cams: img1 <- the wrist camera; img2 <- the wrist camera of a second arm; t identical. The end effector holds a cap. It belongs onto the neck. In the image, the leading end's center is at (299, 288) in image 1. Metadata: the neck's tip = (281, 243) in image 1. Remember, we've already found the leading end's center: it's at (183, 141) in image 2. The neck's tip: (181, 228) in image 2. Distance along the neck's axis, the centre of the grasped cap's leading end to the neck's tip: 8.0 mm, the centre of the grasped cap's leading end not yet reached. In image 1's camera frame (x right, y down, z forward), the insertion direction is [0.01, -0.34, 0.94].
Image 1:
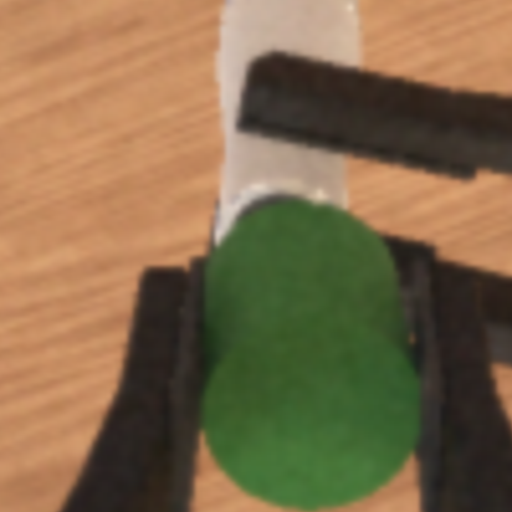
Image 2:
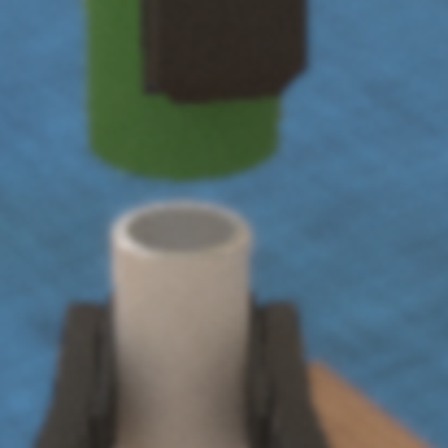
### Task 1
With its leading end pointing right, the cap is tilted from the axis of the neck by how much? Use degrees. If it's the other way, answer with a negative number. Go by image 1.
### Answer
-3
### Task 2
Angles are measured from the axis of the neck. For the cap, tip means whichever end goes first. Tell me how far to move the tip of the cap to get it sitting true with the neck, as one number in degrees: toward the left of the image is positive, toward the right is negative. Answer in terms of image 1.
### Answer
-3°
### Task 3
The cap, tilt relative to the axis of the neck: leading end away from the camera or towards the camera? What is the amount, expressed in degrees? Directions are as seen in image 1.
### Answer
0°
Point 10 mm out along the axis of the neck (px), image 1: (279, 298)
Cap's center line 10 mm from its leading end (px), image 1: (306, 349)
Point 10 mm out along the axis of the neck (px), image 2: (180, 110)
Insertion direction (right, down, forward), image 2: [0.00, 0.94, 0.35]
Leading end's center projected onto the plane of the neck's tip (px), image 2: (183, 236)
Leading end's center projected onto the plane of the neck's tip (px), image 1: (300, 244)
